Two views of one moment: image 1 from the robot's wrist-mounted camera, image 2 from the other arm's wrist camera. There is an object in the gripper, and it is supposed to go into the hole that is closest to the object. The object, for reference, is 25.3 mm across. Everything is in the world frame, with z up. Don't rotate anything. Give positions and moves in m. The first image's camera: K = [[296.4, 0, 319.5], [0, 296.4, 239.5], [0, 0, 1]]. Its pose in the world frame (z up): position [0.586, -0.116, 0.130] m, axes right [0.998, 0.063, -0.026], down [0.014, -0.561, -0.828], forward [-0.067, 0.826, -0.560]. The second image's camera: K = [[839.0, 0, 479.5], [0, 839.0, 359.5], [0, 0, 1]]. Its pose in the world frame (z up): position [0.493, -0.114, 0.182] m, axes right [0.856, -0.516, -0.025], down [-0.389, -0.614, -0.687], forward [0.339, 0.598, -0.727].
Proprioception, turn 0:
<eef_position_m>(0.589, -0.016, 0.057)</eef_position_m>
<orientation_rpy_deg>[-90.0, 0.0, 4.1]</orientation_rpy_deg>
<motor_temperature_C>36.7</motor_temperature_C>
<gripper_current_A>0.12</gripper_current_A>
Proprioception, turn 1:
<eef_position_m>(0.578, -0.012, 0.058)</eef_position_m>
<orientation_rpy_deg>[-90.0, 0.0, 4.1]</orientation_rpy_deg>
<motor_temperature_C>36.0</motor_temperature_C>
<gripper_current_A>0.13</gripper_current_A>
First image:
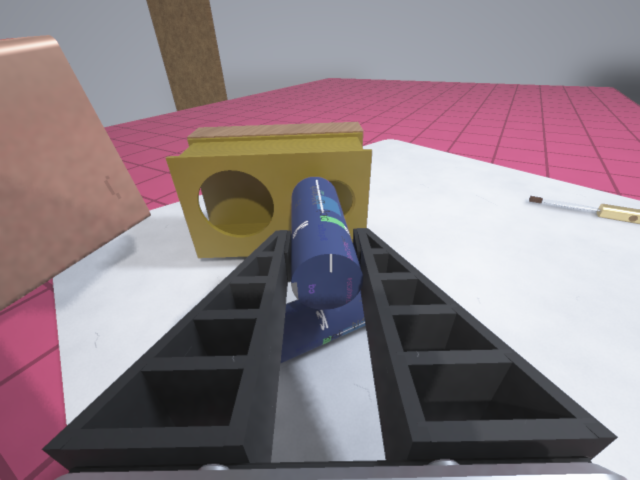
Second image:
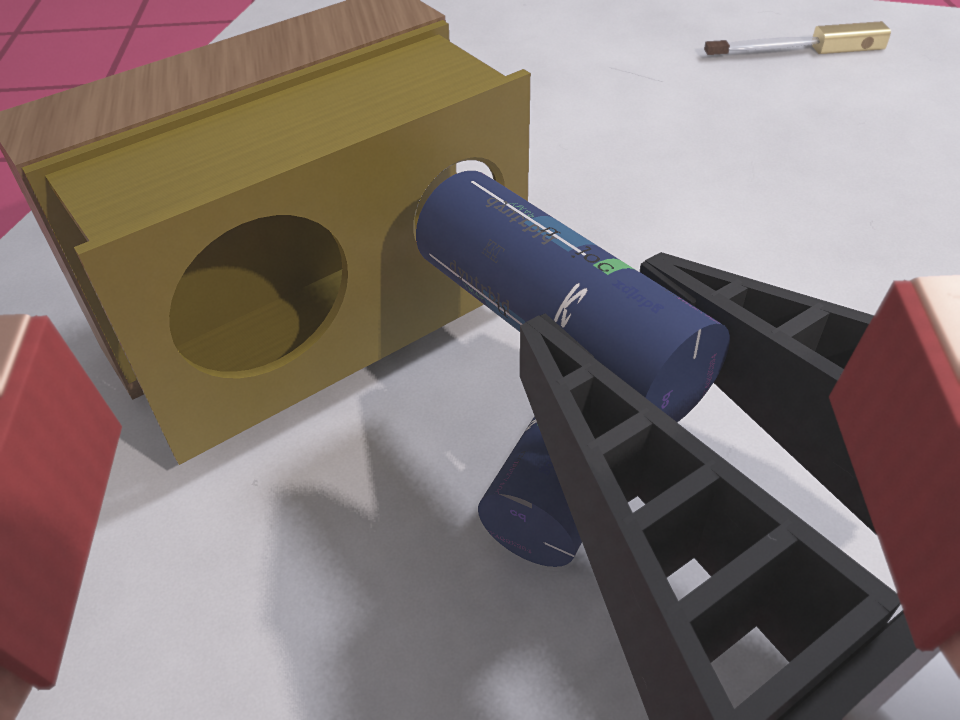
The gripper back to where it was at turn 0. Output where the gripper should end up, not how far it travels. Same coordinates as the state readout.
(0.589, -0.016, 0.057)
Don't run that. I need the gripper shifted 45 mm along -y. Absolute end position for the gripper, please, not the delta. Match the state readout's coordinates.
(0.578, -0.057, 0.058)
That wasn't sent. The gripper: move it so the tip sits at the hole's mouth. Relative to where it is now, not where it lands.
(0.009, 0.015, -0.010)
